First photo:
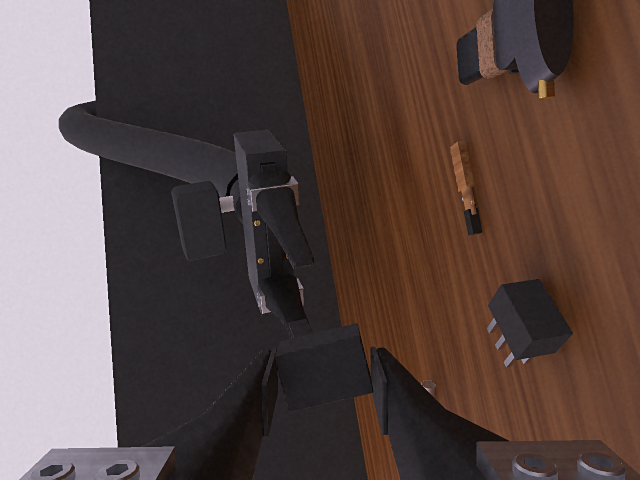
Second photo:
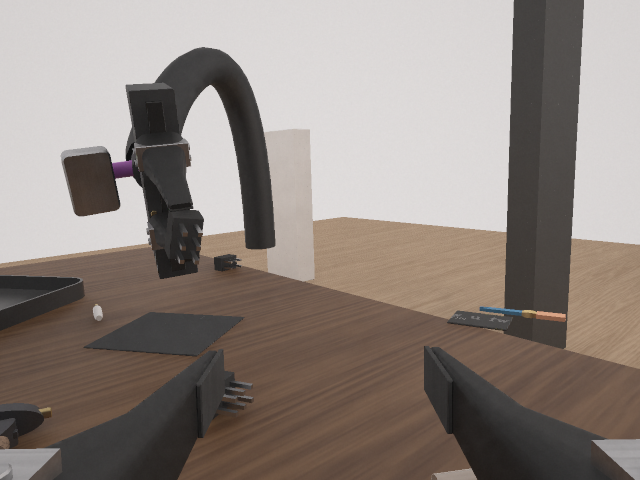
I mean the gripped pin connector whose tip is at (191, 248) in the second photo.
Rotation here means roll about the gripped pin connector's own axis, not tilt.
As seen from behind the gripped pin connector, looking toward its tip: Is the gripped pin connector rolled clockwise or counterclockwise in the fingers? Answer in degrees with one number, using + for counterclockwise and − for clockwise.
13
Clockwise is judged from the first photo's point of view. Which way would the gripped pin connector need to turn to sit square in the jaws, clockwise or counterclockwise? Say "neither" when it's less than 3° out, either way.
Clockwise
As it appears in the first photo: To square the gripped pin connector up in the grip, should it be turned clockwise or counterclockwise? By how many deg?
Clockwise, 13°
